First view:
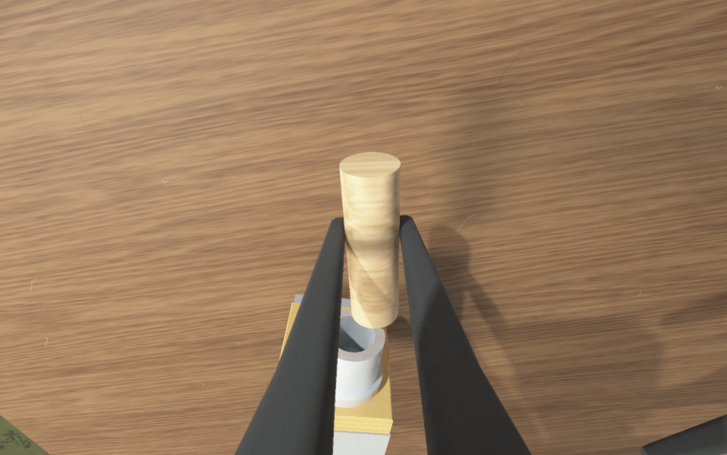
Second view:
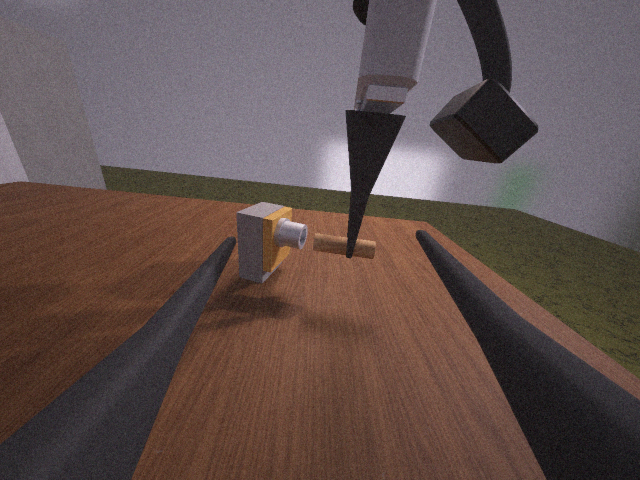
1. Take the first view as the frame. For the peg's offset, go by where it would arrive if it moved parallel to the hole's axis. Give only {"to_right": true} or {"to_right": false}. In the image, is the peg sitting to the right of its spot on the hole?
{"to_right": true}
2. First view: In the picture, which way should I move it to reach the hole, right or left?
left
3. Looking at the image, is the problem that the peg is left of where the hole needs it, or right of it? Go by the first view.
It's right of it.
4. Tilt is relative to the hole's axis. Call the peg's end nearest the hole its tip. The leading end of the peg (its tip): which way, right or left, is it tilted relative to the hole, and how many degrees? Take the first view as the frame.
Right, 9°
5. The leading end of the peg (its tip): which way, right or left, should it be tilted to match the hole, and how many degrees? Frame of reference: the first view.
Left, 9°
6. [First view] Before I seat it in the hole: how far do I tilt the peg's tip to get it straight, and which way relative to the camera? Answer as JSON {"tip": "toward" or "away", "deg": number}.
{"tip": "toward", "deg": 2}
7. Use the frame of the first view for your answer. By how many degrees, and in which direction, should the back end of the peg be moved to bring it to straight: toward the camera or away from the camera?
2°, away from the camera
